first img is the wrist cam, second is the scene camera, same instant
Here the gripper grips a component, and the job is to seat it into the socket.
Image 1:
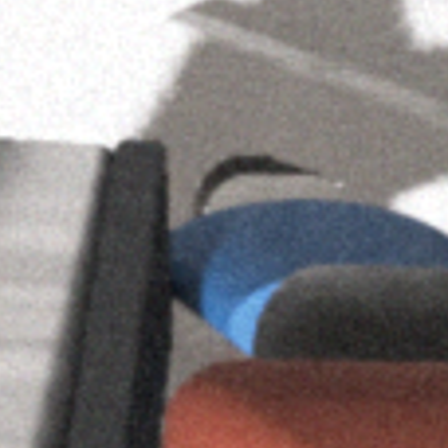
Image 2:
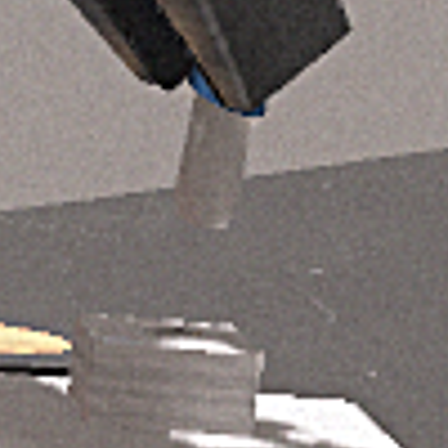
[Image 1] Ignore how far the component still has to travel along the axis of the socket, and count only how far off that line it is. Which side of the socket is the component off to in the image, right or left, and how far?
Right, 0.7 mm
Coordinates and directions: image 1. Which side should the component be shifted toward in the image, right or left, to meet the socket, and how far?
Left, 0.7 mm
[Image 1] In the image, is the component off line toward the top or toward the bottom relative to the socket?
Toward the top
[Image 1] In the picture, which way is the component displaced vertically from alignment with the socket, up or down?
Up
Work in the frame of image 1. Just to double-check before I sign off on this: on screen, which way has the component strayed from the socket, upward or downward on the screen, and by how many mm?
Upward, 2.0 mm
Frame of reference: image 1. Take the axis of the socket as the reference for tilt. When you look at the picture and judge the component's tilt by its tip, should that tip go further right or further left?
The tip should go further right.
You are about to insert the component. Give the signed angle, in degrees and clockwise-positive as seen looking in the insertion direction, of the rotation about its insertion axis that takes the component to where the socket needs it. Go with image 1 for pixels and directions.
+16.4°
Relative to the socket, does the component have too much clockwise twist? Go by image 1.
No.
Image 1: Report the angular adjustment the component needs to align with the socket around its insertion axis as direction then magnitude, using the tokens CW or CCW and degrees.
CW 16.4
